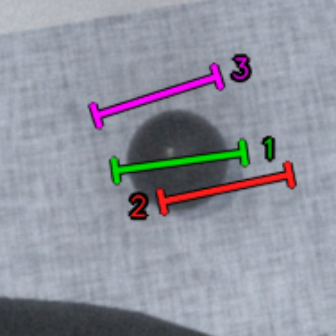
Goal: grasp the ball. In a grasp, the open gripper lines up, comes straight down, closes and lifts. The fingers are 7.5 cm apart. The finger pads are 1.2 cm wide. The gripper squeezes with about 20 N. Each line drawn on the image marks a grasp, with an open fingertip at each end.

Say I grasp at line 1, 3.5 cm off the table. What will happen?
It's held firmly, and lifts cleanly.
